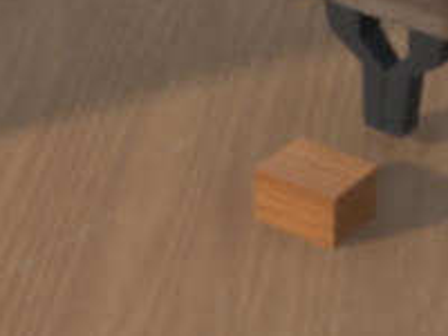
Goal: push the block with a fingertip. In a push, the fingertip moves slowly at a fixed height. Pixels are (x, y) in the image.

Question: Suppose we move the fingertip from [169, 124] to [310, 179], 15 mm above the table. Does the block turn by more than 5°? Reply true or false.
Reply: false
